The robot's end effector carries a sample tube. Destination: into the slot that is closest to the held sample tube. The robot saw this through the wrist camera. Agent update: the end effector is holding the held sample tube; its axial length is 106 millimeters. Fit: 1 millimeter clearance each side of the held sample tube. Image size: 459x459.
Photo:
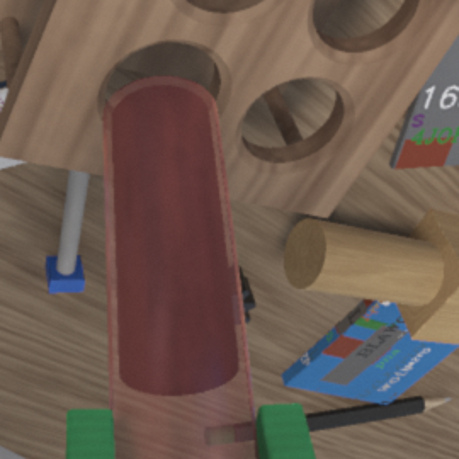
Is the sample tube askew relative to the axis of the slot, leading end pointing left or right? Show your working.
Leading end at (159, 112)
50 mm back along its center line: (176, 327)
If it were straight, that would be at (220, 302)
The difference has a component of 50.2 px left
At about 5.9 px/mm, that's 50.2 / 5.9 = 8.5 mm
Its rear end leans asin(8.5 / 50) = 10° that way, so its leading end points right
=> right
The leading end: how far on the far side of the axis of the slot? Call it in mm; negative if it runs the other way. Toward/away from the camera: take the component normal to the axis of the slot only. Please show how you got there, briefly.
Leading end at (159, 112), slot at (165, 96)
Gap along the axis ≈ 7.9 mm
Pushed straight in, it lands at (152, 89)
Its miss has a component of 10.8 px towards the camera
Scale that way ≈ 3.58 px/mm
Offset = 10.8 / 3.58 = 3.0 mm
=> -3.0
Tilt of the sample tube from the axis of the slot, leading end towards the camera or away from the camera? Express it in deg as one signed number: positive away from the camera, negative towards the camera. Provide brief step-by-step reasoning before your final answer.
If it were straight, the sample tube would be seen about 41° from end-on
It's seen about 47° from end-on
Its rear end leans 47 - 41 = 6° away from the camera, so its leading end points towards the camera
=> -6
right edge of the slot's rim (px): (221, 77)
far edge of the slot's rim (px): (179, 137)
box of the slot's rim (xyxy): [106, 48, 222, 141]
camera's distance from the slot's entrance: 18.7 cm
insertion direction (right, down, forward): [-0.14, -0.70, 0.70]
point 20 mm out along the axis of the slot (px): (186, 158)
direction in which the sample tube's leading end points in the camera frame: [0.00, -0.80, 0.60]
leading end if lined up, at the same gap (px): (173, 119)
